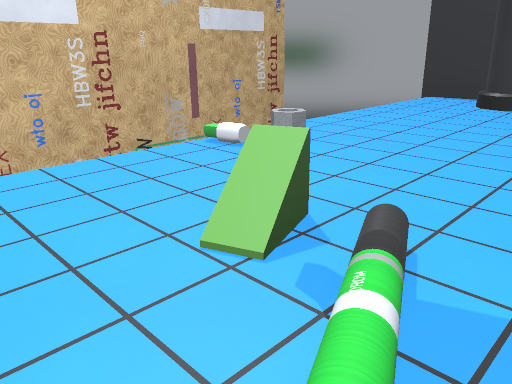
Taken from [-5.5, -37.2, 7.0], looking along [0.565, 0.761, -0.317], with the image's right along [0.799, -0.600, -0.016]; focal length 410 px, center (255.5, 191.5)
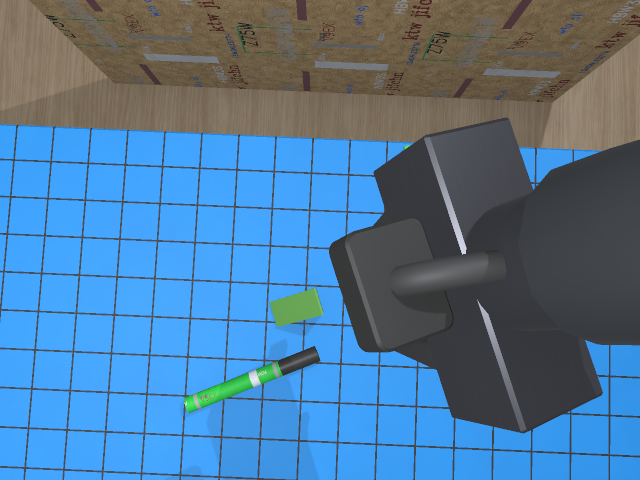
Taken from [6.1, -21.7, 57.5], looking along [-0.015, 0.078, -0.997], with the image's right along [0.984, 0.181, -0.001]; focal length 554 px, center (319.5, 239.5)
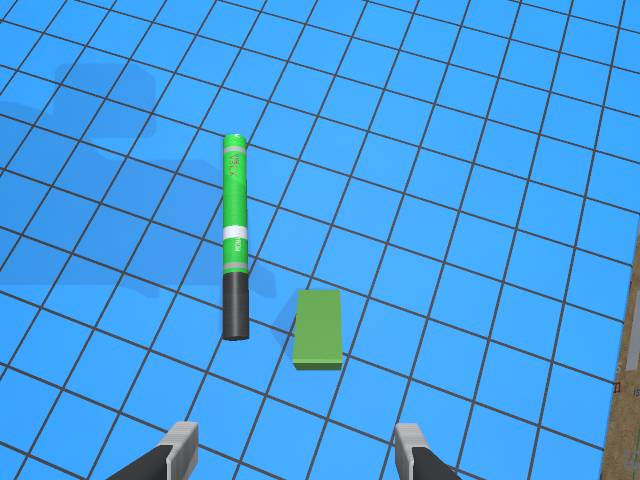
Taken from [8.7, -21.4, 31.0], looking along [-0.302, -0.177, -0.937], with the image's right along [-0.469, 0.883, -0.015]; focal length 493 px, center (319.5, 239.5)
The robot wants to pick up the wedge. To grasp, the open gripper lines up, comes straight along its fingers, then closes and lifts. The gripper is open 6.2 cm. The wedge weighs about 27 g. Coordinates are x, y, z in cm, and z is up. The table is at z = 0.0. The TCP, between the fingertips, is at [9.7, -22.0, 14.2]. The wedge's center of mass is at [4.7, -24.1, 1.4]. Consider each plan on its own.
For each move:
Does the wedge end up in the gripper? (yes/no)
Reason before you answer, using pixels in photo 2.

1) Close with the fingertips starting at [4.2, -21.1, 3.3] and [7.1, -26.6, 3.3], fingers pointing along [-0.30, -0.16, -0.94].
Open fingertips: [303, 274] and [321, 335]
Their height above the table: 3.3 cm
Way in: clear.
The fingers overlap it by 0.9 cm from their tips.
Width at the pads: 2.6 cm
Once gripped, the pads press on it head-on.
Weight: about 27 g
Center of mass: [302, 305]
The pads can hold that.
Answer: yes

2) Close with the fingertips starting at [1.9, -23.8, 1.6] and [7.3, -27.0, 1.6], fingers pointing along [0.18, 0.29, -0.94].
Open fingertips: [276, 297] and [322, 338]
Their height above the table: 1.6 cm
Way in: clear.
The fingers overlap it by 0.8 cm from their tips.
They meet a corner or a slope.
That's too steep for friction to hold.
Answer: no

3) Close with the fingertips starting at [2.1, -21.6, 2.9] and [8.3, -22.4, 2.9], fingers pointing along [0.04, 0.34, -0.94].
Open fingertips: [280, 276] and [341, 294]
Their height above the table: 2.9 cm
Way in: clear.
The fingers overlap it by 1.3 cm from their tips.
They meet a corner or a slope.
That's too steep for friction to hold.
Answer: no

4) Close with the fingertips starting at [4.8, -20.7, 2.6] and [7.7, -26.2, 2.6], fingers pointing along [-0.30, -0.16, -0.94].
Open fingertips: [309, 271] and [328, 332]
Their height above the table: 2.6 cm
Way in: clear.
The fingers overlap it by 1.3 cm from their tips.
Width at the pads: 2.6 cm
Once gripped, the pads press on it head-on.
Weight: about 27 g
Center of mass: [302, 305]
The pads can hold that.
Answer: yes

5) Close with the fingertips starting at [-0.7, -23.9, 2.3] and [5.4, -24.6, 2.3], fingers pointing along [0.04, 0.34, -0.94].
Open fingertips: [248, 293] and [308, 312]
Their height above the table: 2.3 cm
Way in: a finger hits the wedge at [315, 313].
Answer: no
